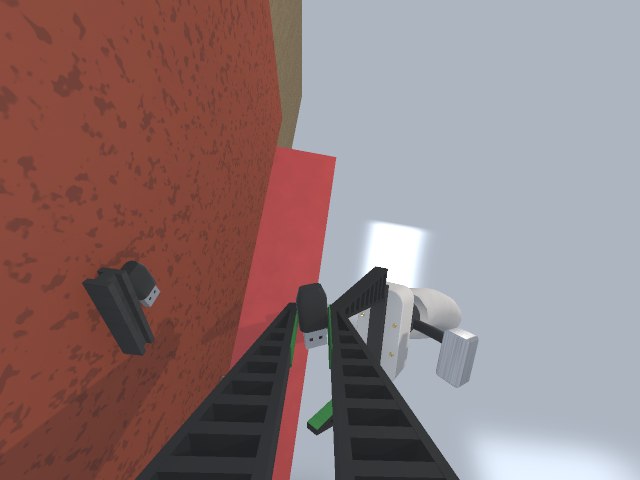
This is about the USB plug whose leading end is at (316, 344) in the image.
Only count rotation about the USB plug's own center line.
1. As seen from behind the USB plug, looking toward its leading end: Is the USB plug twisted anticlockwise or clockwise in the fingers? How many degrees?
Anticlockwise, 15°

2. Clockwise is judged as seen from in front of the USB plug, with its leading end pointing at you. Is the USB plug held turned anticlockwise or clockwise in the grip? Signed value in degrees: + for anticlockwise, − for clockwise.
-15

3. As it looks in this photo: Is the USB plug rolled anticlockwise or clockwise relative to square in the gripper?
Anticlockwise

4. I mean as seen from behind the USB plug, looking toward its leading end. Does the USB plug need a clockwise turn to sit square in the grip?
Yes

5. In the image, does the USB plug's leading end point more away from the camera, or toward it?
Away
